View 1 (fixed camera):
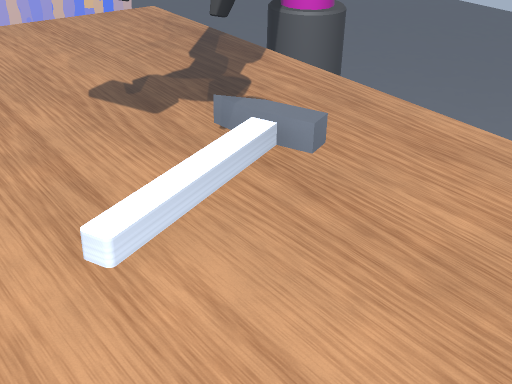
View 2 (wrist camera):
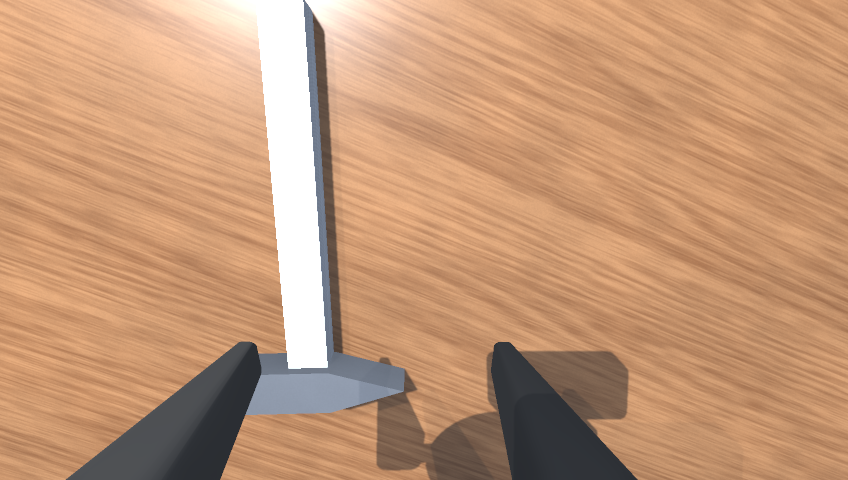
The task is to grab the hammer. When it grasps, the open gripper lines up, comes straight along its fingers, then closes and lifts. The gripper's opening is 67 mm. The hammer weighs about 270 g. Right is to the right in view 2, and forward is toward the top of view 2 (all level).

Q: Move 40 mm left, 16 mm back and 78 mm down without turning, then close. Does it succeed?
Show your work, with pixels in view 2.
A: Open fingertips: (237, 309) and (377, 309)
Their height above the table: 15 mm
Way in: clear.
The fingers overlap it by 3 mm from their tips.
Width at the pads: 18 mm
Once gripped, the pads press on it head-on.
Weight: about 270 g
Center of mass: (305, 361)
The pads can hold that.
Answer: Yes.
